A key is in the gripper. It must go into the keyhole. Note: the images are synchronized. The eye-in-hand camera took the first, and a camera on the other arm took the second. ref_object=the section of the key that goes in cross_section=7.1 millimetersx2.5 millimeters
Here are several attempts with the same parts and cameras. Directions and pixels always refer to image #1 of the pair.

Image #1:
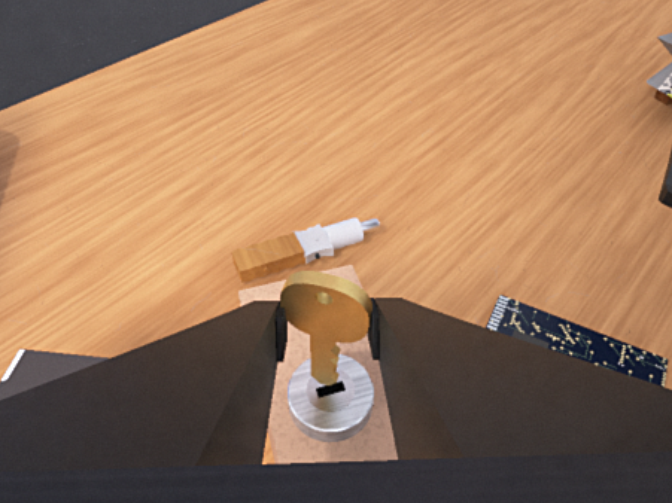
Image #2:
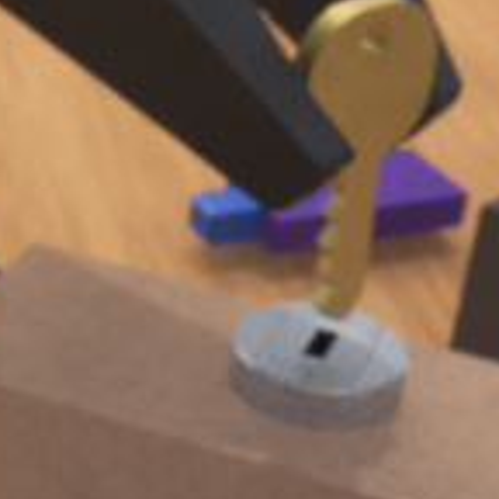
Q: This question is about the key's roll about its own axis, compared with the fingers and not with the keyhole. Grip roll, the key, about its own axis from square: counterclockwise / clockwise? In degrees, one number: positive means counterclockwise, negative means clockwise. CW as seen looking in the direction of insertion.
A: -18
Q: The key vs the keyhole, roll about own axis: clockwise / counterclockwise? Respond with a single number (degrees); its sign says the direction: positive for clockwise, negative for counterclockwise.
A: 33
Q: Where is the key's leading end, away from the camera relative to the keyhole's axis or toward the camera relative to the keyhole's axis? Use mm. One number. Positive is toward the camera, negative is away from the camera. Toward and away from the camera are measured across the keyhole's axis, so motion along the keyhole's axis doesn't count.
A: -0.4
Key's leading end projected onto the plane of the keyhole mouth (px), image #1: (325, 388)

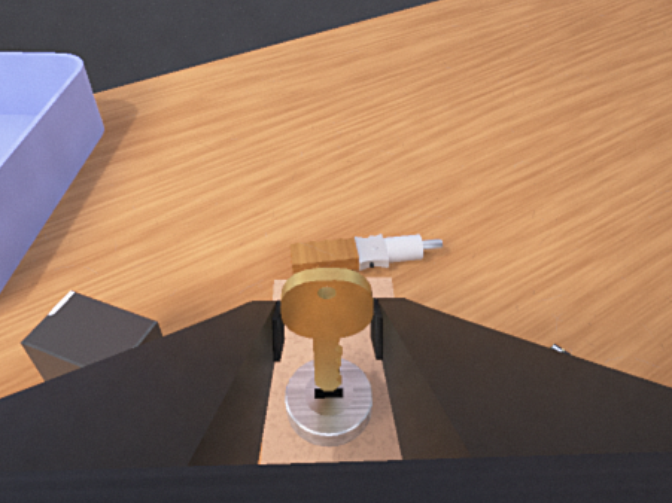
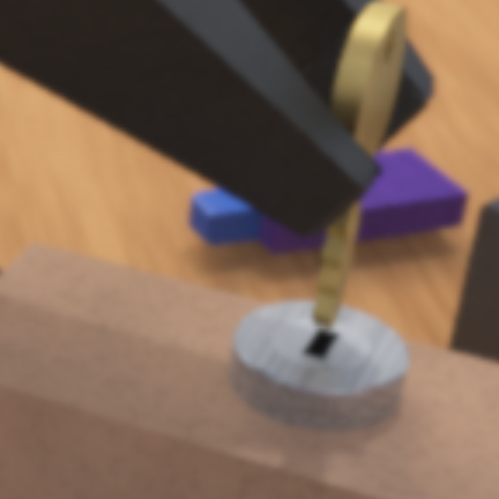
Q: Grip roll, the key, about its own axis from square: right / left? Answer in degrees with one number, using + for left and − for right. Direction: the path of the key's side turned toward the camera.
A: 0
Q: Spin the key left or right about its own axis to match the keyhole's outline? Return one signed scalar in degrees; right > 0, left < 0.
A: 0
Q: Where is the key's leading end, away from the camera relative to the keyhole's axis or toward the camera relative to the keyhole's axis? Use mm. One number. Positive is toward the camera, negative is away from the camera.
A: 0.0
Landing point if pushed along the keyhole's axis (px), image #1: (328, 393)

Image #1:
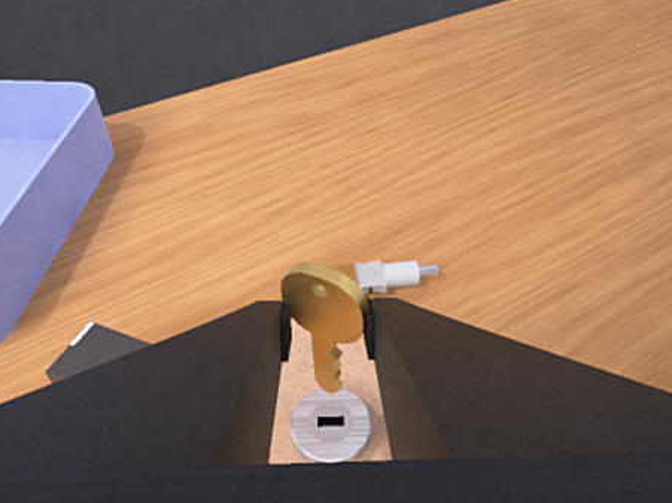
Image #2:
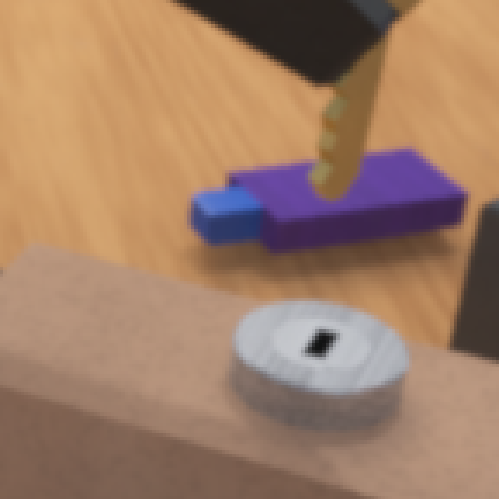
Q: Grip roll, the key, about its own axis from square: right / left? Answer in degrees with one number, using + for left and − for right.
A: 29
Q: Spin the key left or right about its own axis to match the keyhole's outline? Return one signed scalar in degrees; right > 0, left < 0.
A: 29
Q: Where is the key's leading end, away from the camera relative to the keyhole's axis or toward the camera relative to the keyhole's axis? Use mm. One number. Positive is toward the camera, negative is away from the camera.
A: 2.3
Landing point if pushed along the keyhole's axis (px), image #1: (330, 429)
